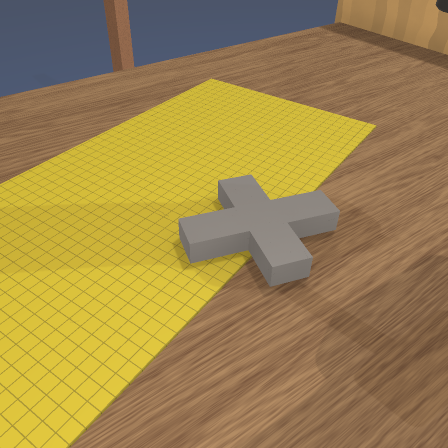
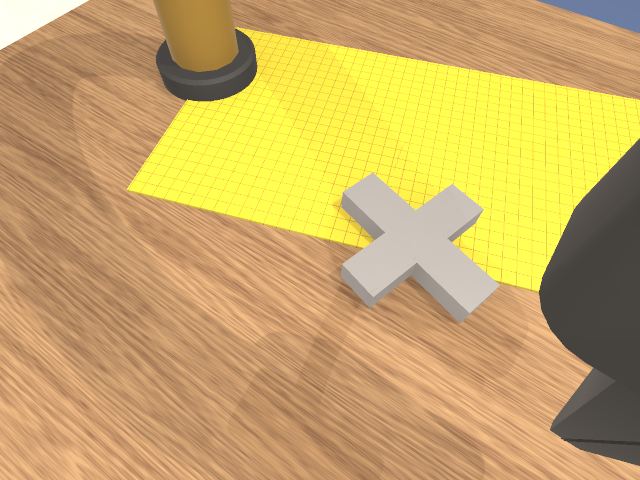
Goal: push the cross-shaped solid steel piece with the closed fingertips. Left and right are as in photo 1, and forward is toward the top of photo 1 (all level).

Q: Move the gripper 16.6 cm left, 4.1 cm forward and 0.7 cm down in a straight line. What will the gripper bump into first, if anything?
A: Nothing
